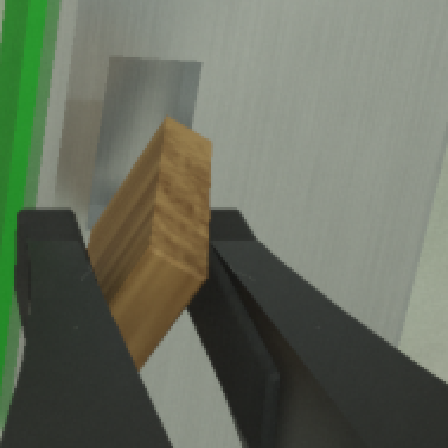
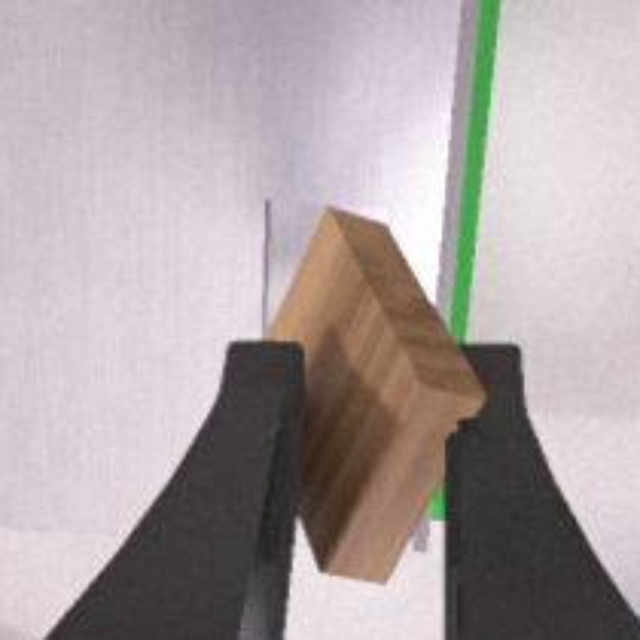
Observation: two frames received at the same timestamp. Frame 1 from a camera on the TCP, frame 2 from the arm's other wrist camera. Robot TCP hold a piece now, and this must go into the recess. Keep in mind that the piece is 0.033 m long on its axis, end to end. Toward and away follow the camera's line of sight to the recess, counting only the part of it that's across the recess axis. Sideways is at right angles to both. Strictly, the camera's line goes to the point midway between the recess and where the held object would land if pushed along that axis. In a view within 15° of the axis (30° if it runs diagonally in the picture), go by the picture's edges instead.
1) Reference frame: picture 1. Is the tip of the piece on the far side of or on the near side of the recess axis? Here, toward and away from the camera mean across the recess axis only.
far side
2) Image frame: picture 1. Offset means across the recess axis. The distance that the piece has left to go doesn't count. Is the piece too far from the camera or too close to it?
Too far from the camera, by 4 mm.
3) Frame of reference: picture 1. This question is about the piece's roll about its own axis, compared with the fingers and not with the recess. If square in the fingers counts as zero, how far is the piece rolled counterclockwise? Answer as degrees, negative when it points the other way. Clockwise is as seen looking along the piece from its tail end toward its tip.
-26
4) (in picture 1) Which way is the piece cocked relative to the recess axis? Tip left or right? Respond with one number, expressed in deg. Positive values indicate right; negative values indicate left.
+15
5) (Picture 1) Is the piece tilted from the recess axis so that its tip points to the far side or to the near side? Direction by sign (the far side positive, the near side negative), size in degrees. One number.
+8
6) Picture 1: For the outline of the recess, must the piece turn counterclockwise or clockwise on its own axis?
counterclockwise
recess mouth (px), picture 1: (142, 148)
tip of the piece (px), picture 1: (150, 185)
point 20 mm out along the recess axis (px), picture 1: (179, 228)
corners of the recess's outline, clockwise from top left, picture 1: (109, 55), (202, 61), (173, 235), (85, 230)
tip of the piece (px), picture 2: (314, 300)
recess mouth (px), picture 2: (322, 319)
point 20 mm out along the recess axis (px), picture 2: (310, 424)
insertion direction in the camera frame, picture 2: [-0.01, -0.52, 0.86]
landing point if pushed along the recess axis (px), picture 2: (316, 285)
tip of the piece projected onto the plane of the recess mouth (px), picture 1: (144, 174)
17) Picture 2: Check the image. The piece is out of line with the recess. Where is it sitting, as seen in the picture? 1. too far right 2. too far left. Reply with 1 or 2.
2
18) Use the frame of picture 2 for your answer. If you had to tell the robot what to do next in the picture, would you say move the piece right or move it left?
I'd say move it right.
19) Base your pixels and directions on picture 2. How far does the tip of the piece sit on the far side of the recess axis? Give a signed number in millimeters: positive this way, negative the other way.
-4
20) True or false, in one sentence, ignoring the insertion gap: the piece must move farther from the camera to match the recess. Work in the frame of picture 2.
True, it must move farther from the camera.
